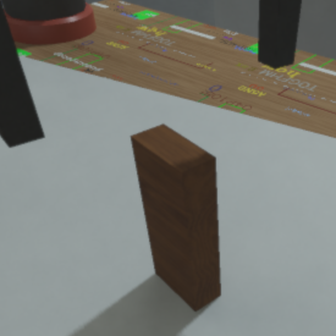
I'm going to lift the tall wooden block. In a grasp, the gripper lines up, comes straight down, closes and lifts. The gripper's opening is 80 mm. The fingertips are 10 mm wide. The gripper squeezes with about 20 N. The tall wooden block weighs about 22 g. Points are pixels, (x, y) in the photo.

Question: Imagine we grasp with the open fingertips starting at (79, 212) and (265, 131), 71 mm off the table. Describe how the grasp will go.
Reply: It's held firmly, and lifts cleanly.
